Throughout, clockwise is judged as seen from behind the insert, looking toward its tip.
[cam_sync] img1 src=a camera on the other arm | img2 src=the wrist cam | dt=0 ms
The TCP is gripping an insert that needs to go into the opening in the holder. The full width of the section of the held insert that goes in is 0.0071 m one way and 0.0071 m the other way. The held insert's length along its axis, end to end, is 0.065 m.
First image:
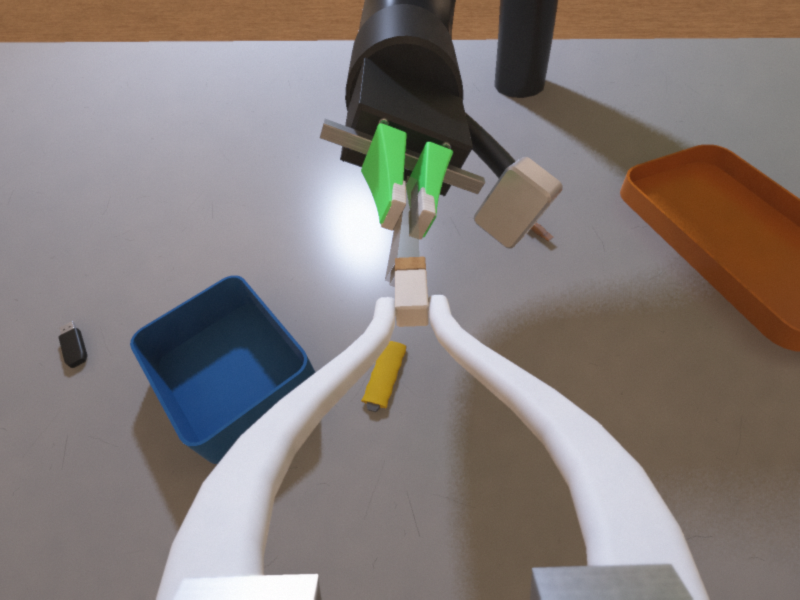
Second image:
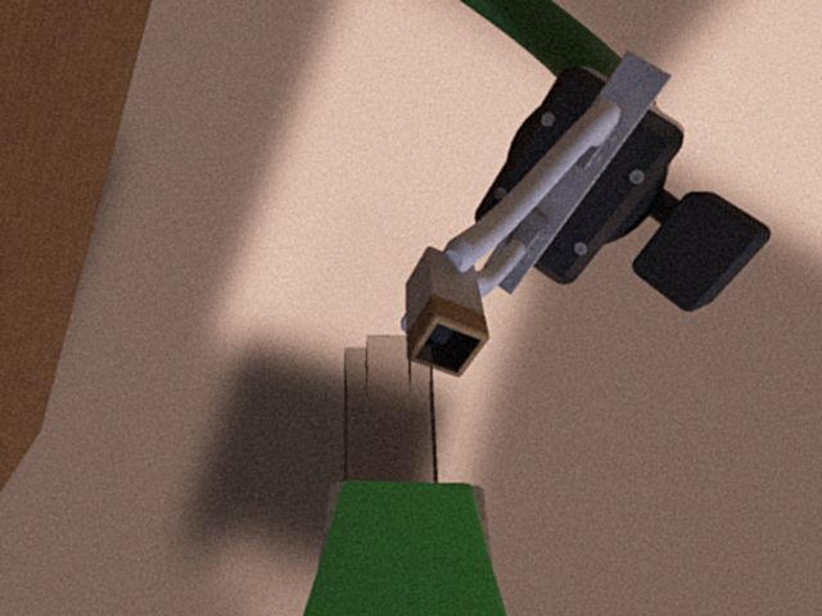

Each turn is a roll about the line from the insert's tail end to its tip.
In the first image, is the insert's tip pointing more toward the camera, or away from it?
Toward
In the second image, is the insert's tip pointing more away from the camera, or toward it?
Away
